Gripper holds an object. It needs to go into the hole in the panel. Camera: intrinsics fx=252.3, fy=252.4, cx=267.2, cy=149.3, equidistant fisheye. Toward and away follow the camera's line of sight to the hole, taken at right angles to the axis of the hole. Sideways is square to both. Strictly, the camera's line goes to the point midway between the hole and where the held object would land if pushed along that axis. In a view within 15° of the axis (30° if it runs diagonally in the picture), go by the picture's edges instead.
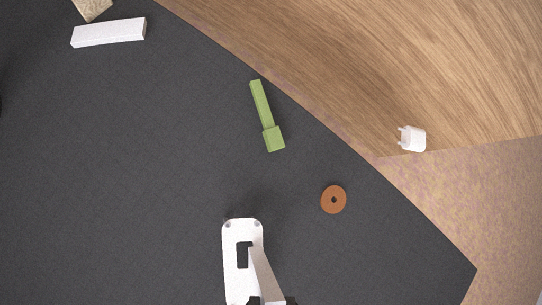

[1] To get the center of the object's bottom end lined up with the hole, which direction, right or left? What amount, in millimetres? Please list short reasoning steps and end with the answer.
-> Tip at [255, 258], hole at [245, 255]
Gap along the axis ≈ 1.5 mm
Pushed straight in, it lands at [254, 257]
Its miss has a component of 7.7 px right
Scale that way ≈ 1.05 px/mm
Offset = 7.7 / 1.05 = 7.3 mm
Answer: Left, 7.3 mm
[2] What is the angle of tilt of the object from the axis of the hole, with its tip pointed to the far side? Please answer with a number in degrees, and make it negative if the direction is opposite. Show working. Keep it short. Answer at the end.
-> Tip at [255, 258]
50 mm back along its center line: [263, 283]
If it were straight, that would be at [266, 278]
The difference has a component of 3.1 px to the far side
At about 1.14 px/mm, that's 3.1 / 1.14 = 2.7 mm
Its tail end leans asin(2.7 / 50) = 3° that way, so its tip points to the near side
Answer: -3
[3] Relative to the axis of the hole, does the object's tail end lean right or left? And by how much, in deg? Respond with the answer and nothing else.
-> Left, 5°
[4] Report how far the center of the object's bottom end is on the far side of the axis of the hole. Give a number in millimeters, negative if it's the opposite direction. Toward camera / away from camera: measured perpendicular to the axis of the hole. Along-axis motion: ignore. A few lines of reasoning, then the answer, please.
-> Tip at [255, 258], hole at [245, 255]
Gap along the axis ≈ 1.5 mm
Pushed straight in, it lands at [254, 257]
Its miss has a component of 6.5 px to the far side
Scale that way ≈ 0.98 px/mm
Offset = 6.5 / 0.98 = 6.6 mm
Answer: 6.6
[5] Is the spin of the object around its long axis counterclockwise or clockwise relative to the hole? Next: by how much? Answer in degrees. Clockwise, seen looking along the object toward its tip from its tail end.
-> Clockwise, 1°
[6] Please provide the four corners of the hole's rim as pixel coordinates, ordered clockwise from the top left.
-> [235, 241], [253, 240], [254, 268], [237, 269]
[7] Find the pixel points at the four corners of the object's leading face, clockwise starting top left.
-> [248, 246], [262, 246], [261, 269], [248, 270]
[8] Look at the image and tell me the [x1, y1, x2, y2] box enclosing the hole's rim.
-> [235, 240, 254, 269]
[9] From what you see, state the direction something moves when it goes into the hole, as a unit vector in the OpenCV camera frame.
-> [-0.22, 0.10, 0.97]
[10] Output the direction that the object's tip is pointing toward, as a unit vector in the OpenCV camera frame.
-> [-0.17, 0.02, 0.99]
